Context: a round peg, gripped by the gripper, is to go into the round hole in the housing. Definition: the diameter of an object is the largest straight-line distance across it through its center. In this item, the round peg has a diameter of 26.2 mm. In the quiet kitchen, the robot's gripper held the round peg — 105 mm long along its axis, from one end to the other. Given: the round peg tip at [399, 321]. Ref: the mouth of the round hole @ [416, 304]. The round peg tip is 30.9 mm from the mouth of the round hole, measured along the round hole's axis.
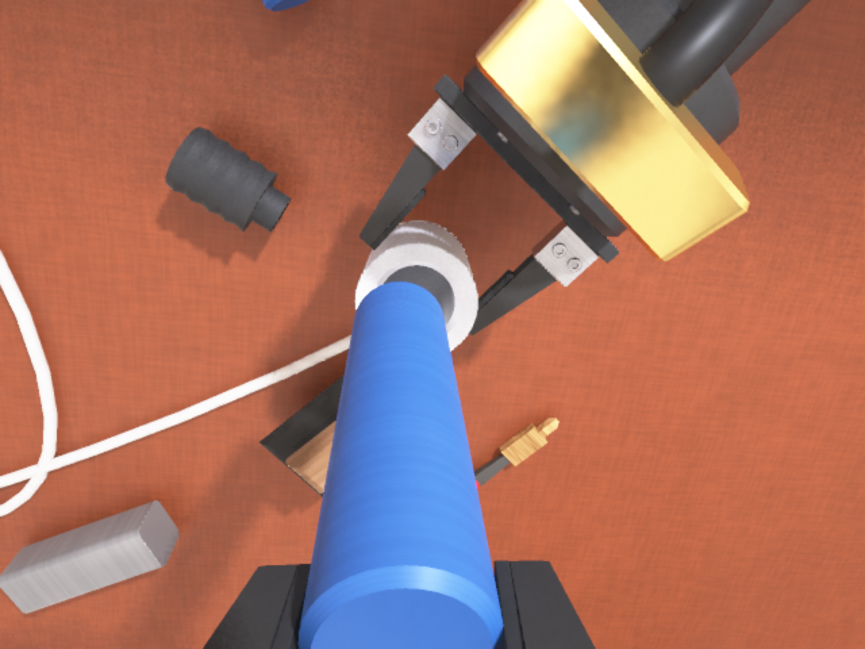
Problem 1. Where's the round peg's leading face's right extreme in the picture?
[437, 324]
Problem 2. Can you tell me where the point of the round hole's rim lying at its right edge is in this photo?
[454, 307]
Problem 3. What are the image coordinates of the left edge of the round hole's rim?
[378, 300]
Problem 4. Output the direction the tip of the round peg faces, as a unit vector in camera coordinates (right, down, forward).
[-0.06, -0.40, 0.91]
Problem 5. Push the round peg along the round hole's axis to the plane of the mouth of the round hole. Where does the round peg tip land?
[403, 292]
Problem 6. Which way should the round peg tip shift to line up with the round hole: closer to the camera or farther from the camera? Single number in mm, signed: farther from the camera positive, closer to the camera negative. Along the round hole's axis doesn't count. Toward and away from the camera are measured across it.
3.9
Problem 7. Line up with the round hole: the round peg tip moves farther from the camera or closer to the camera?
Farther
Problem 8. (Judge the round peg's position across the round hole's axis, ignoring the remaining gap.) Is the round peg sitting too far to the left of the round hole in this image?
Yes
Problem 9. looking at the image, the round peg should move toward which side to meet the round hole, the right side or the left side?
the right side
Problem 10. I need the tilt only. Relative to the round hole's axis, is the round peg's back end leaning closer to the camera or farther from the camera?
Farther
